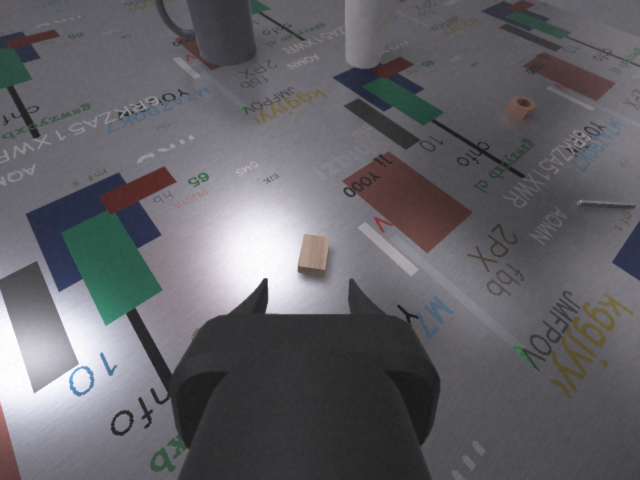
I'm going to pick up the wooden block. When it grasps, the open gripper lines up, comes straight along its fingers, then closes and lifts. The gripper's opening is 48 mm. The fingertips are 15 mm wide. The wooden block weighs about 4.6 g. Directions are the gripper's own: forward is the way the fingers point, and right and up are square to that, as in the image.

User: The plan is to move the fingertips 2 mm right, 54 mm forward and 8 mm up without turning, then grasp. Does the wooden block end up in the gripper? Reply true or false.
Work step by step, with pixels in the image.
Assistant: Open fingertips: (280, 245) and (343, 246)
Their height above the table: 20 mm
Way in: clear.
Between the pads: nothing. They close 3 mm to the side of it.
Answer: false
